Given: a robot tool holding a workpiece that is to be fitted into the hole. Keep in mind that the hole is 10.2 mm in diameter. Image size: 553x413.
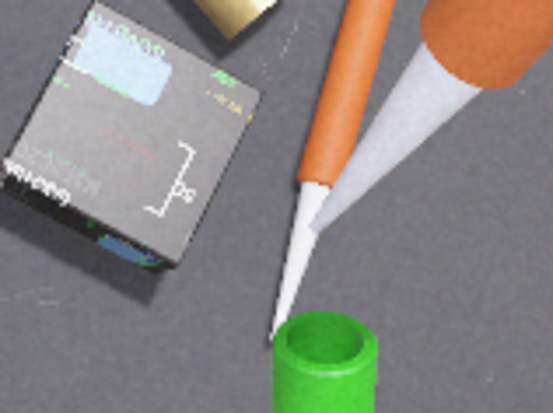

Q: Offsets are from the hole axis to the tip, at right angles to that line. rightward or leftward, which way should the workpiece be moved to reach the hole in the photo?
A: rightward
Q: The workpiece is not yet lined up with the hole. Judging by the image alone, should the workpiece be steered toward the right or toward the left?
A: Toward the right
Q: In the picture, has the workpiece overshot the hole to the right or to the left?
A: It has overshot to the left.
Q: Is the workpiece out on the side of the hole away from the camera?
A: Yes
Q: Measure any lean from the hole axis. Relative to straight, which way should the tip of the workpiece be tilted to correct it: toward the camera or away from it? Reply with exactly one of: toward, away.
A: toward
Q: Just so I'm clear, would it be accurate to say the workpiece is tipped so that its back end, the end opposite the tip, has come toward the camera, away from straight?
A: Yes
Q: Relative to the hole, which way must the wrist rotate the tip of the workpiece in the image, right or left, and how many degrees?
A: Right, 22 degrees
